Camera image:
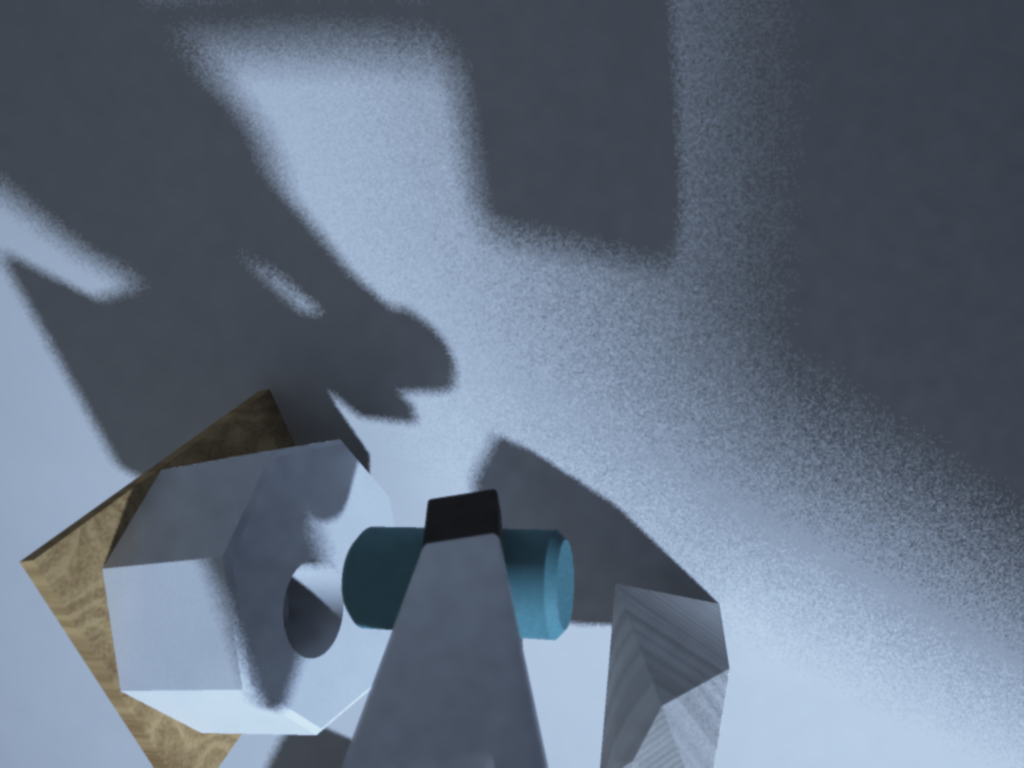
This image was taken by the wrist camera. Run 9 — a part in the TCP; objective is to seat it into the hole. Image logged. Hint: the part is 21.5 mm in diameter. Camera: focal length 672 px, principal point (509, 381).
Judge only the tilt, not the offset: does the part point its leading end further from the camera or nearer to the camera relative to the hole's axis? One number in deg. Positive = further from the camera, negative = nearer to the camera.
-6
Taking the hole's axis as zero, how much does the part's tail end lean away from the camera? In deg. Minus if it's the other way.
6
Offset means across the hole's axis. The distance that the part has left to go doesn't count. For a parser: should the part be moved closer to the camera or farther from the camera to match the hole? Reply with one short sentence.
It should be moved farther from the camera.
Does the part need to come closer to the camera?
No.
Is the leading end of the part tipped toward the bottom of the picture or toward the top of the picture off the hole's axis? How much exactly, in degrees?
6 degrees up
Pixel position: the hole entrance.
(315, 607)
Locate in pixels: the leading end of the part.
(361, 576)
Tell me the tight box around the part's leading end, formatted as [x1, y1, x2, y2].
[341, 535, 380, 617]
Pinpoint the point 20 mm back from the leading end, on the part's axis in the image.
(446, 579)
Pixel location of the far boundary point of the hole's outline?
(343, 604)
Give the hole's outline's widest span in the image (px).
99
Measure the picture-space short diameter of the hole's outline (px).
60
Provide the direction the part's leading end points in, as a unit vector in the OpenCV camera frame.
[-0.96, 0.04, 0.28]
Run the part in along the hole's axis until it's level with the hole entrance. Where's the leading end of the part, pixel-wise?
(301, 580)
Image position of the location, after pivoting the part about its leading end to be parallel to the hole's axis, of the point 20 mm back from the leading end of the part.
(442, 569)
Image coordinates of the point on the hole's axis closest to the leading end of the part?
(375, 604)
